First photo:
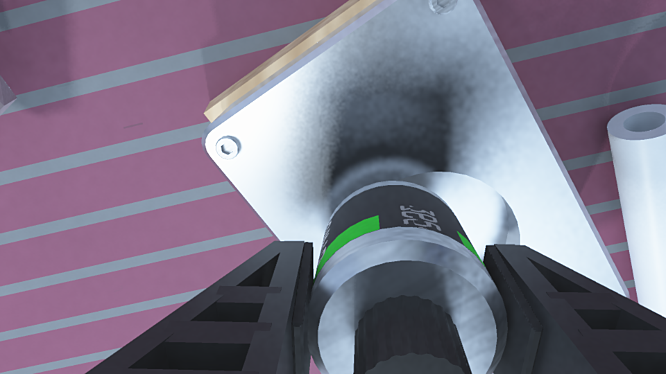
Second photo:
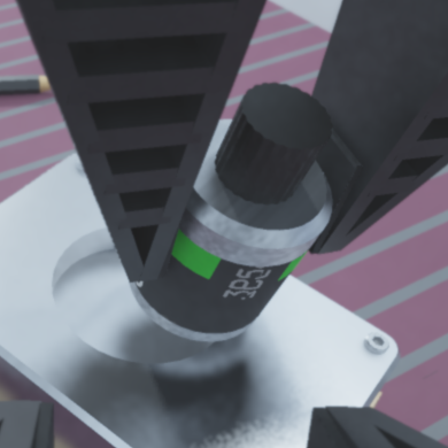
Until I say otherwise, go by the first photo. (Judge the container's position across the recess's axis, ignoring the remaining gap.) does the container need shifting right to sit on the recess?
yes
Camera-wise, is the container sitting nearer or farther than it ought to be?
nearer
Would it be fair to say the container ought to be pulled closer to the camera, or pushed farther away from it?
pushed
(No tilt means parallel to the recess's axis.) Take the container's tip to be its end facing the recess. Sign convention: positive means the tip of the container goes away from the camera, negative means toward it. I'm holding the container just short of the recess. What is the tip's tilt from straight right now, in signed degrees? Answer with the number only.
7
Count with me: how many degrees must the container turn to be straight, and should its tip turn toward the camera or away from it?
7 degrees, toward the camera.
